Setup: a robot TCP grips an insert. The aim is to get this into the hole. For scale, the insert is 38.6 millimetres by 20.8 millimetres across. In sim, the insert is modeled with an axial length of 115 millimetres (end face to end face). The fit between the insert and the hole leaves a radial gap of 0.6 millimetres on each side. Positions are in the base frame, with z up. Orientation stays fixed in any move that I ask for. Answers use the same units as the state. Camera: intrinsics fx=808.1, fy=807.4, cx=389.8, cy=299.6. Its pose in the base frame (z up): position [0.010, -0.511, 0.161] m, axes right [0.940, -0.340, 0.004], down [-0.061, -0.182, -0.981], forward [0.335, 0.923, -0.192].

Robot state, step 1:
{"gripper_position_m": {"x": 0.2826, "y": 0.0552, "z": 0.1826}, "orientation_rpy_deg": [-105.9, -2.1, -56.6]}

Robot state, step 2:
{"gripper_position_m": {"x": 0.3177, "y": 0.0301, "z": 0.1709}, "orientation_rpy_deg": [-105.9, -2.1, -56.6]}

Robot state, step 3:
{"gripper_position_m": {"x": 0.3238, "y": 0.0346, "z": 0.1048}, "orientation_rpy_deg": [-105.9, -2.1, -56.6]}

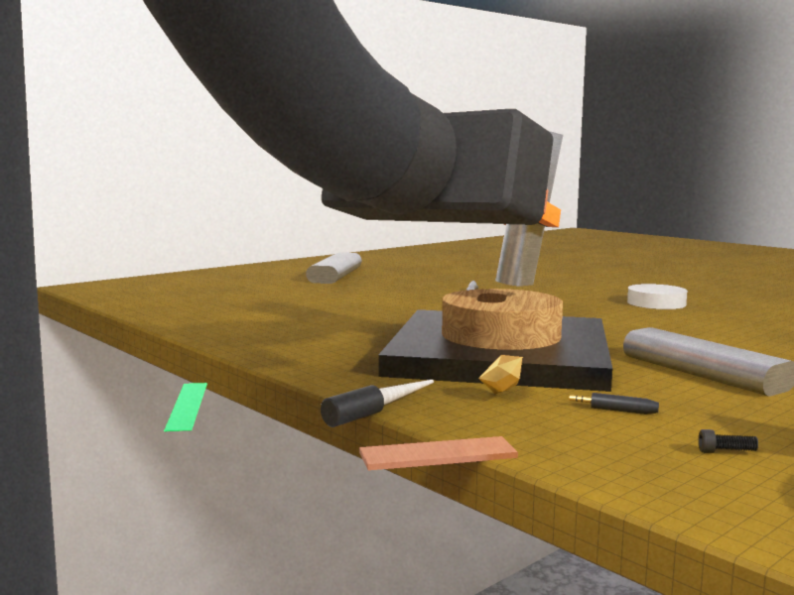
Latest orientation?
[-105.9, -2.1, -56.6]
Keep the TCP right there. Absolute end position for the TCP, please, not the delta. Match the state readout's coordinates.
{"x": 0.3238, "y": 0.0346, "z": 0.1048}
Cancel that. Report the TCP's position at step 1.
{"x": 0.2826, "y": 0.0552, "z": 0.1826}
